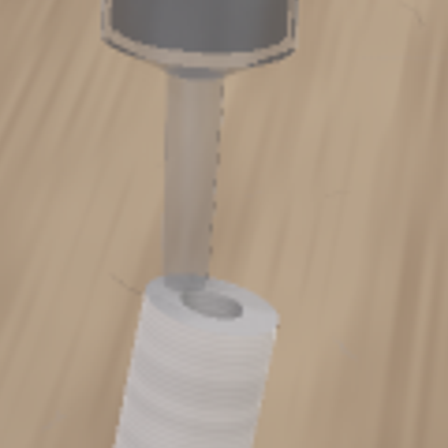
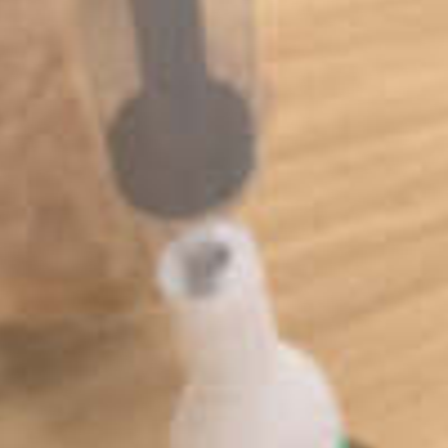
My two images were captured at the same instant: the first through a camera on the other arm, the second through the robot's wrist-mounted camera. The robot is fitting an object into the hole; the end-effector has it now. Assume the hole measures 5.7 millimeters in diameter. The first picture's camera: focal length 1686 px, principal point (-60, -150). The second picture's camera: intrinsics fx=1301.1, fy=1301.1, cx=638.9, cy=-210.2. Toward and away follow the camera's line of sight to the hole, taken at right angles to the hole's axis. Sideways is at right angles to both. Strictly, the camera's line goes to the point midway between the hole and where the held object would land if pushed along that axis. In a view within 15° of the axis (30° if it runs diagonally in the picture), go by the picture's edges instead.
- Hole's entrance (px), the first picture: (211, 304)
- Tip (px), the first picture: (184, 282)
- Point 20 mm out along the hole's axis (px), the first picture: (255, 89)
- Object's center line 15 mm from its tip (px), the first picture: (193, 123)
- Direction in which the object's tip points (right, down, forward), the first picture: [-0.02, 0.98, 0.18]
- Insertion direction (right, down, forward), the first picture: [-0.16, 0.97, 0.17]
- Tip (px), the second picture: (200, 282)
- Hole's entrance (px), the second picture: (207, 259)
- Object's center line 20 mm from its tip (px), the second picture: (188, 182)
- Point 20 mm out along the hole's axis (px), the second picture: (176, 151)
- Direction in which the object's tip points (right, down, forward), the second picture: [-0.13, 0.80, 0.59]
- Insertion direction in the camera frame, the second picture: [0.00, 0.84, 0.54]
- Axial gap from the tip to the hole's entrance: 0.04 cm
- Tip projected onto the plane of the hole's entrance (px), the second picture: (201, 284)
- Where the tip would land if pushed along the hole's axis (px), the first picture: (184, 286)
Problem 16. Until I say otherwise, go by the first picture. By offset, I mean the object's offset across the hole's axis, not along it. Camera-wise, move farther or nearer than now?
Nearer
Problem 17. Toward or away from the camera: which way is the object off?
Away from the camera
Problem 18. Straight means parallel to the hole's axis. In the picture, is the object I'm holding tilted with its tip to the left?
No
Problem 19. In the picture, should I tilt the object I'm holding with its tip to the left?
Yes
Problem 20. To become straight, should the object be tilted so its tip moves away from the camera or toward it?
It should be tilted so its tip moves toward the camera.
